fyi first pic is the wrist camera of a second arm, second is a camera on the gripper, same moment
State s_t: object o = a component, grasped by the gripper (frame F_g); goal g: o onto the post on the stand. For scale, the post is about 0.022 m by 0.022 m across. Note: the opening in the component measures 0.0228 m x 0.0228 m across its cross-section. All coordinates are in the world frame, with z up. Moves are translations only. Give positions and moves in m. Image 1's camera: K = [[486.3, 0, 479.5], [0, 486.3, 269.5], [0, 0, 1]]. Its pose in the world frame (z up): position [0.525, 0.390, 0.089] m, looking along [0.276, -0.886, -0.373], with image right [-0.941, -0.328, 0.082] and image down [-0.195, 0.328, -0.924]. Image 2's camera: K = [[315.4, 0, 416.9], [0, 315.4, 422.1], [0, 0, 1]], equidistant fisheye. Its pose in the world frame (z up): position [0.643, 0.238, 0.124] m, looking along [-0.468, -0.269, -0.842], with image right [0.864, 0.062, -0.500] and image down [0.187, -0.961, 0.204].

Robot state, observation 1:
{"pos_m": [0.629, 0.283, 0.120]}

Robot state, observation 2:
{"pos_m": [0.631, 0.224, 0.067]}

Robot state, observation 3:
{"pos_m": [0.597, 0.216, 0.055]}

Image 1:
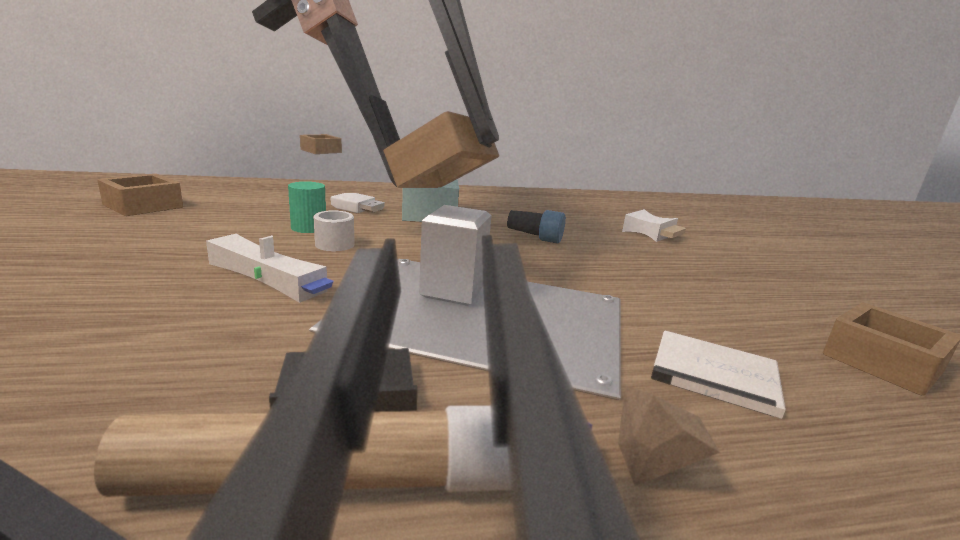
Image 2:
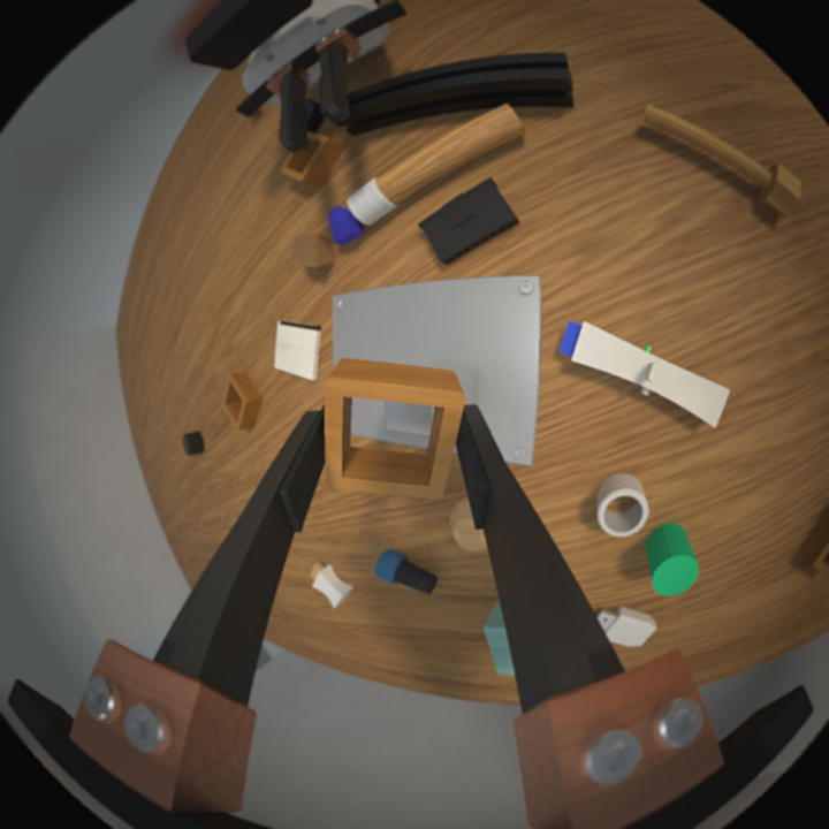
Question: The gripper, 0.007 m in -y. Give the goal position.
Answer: [0.597, 0.209, 0.055]

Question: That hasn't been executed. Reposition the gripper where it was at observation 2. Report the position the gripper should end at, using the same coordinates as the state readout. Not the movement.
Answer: [0.631, 0.224, 0.067]
